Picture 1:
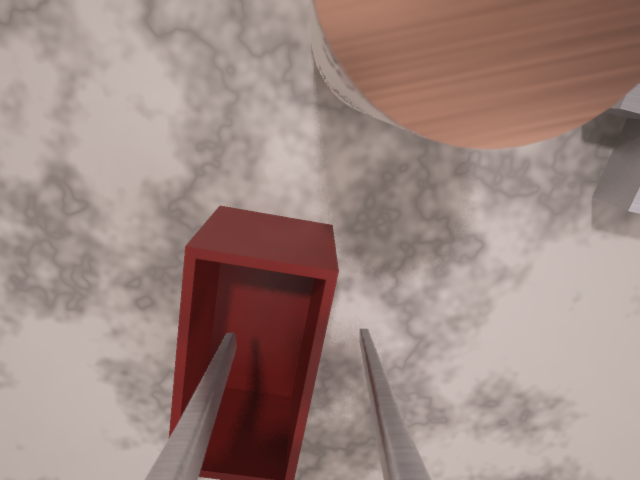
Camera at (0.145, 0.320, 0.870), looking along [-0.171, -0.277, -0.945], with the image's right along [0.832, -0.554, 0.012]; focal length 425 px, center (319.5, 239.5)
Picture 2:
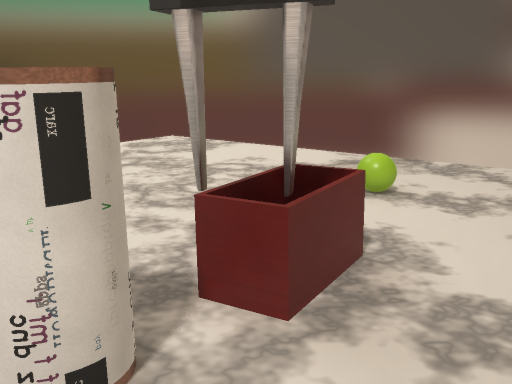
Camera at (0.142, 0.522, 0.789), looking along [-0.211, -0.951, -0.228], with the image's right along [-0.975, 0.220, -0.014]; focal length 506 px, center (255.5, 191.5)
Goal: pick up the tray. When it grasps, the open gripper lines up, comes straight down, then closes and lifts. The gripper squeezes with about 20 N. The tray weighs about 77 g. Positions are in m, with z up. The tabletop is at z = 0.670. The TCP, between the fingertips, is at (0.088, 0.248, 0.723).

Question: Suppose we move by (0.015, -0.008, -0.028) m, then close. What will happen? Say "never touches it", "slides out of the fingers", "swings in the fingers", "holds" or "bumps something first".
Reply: holds

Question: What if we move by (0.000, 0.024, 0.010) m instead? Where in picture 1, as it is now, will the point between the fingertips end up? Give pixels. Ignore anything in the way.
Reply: (258, 305)

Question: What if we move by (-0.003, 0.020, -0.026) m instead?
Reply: (268, 277)

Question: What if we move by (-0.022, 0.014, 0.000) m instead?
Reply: (232, 339)

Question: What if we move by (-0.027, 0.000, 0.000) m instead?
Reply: (242, 370)

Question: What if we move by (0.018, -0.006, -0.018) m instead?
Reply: (340, 305)

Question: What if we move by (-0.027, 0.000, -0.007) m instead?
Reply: (245, 360)

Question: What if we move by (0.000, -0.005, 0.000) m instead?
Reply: (304, 347)
